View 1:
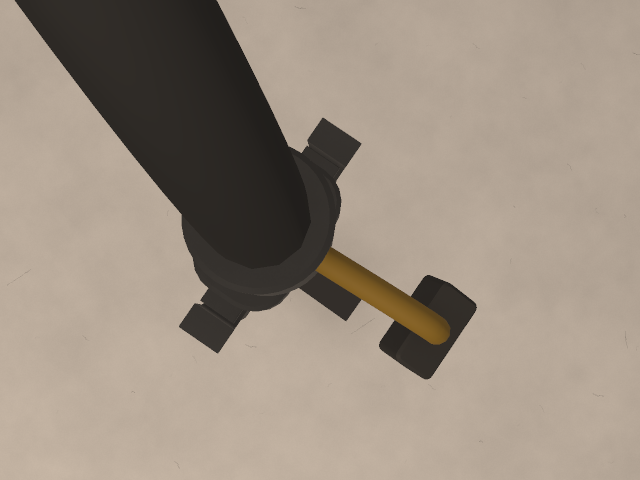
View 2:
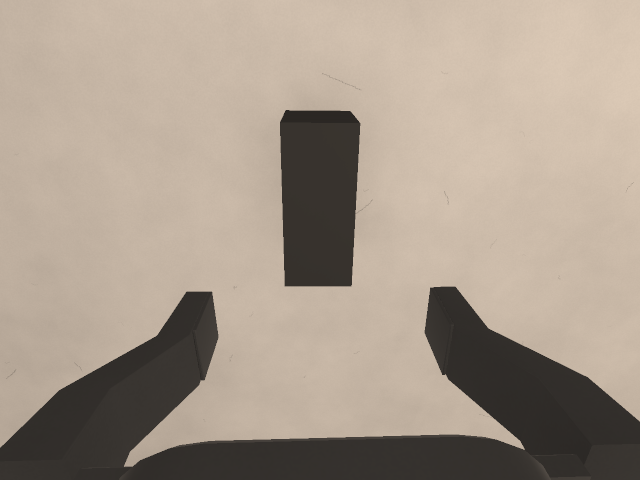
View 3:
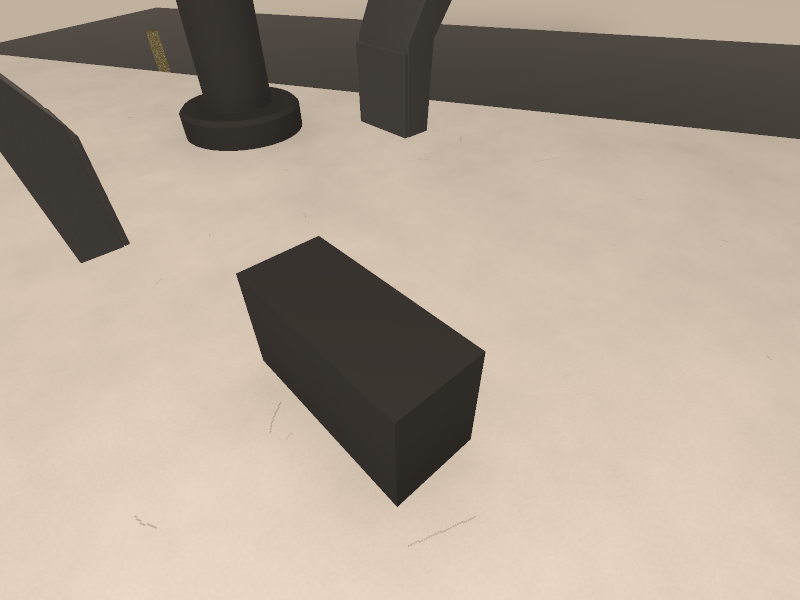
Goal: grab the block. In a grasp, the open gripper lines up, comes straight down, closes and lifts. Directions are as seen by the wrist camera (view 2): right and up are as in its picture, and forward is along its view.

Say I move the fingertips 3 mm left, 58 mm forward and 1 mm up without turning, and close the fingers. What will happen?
The fingers miss it, and close on air.

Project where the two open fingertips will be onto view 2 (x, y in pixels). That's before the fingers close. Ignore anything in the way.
[238, 291] and [392, 288]

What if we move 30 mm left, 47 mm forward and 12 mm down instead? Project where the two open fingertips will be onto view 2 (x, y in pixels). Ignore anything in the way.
[181, 320] and [344, 316]

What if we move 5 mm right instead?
[227, 313] and [438, 309]

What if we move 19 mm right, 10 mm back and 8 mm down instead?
[260, 340] and [484, 335]

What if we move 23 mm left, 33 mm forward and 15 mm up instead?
[186, 271] and [361, 268]
